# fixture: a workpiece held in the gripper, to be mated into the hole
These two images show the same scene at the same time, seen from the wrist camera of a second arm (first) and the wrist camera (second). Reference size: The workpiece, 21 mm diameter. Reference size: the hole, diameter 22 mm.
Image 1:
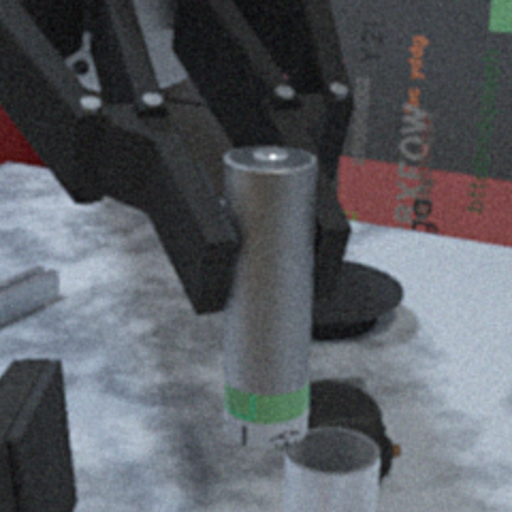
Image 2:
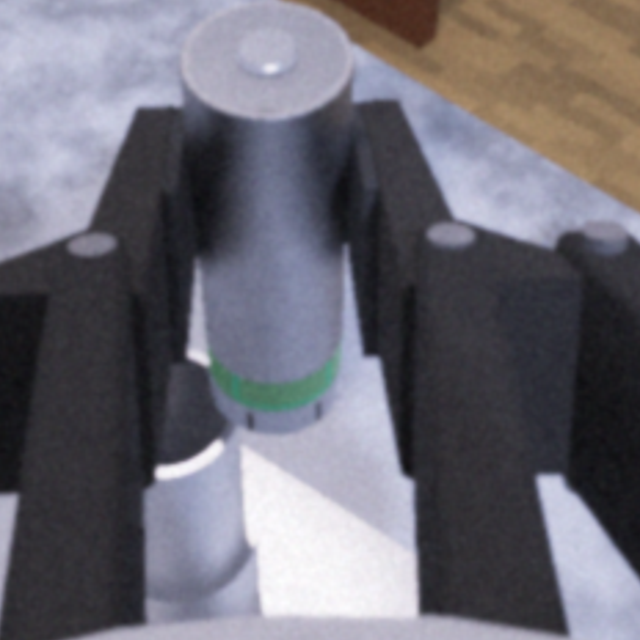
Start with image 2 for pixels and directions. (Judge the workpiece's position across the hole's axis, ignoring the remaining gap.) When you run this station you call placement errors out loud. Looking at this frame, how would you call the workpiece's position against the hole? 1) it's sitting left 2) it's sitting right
2

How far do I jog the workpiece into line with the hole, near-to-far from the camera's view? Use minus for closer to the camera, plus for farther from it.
+2.6 mm

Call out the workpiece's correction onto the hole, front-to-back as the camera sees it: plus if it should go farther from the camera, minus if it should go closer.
+2.6 mm

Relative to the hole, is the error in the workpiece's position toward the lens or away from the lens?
Toward the lens
